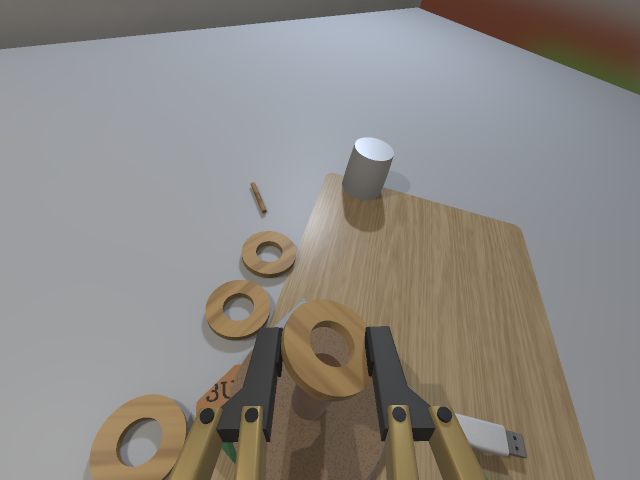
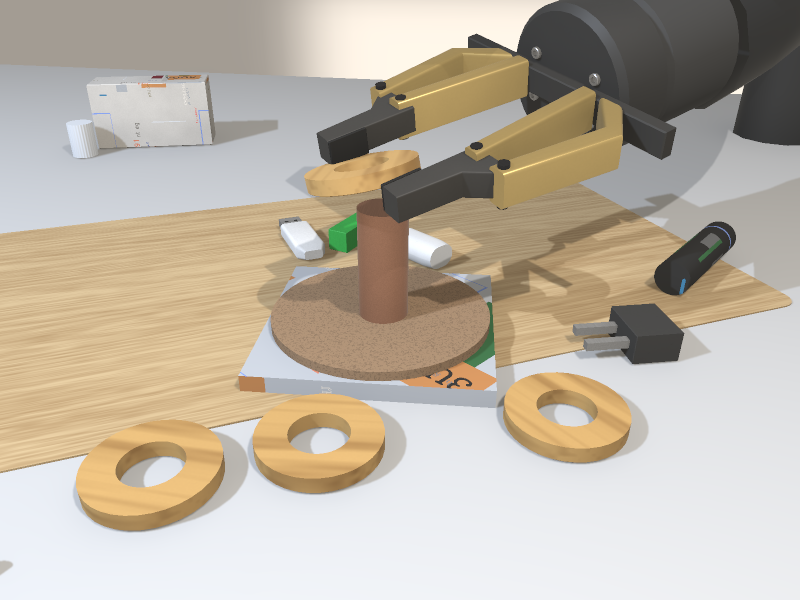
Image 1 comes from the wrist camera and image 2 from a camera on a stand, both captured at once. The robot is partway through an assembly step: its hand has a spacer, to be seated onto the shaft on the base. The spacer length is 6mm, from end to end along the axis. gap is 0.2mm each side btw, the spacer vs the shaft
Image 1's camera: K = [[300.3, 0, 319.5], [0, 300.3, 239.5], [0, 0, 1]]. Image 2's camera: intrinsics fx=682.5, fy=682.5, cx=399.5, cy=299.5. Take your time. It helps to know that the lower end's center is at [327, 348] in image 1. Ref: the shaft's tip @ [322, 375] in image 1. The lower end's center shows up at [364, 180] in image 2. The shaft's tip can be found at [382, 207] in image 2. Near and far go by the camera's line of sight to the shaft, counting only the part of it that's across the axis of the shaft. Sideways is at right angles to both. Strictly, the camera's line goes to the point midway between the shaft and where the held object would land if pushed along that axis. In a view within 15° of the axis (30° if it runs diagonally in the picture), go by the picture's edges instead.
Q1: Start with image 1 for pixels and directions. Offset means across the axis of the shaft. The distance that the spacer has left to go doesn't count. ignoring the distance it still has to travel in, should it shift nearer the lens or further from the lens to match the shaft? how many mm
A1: nearer the lens, 7.1 mm
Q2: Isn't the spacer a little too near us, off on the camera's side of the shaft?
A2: No
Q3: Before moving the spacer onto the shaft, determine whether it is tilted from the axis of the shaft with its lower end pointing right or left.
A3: Left
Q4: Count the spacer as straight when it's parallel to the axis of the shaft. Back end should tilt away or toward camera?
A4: toward
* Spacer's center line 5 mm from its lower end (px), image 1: [331, 343]
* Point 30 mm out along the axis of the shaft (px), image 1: [335, 352]
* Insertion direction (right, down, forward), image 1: [-0.16, 0.64, 0.75]
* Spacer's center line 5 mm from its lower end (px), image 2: [361, 167]
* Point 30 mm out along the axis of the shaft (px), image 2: [382, 130]
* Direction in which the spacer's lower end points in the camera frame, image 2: [0.18, 0.91, 0.36]
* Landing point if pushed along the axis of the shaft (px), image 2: [365, 211]
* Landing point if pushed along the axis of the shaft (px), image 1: [322, 358]
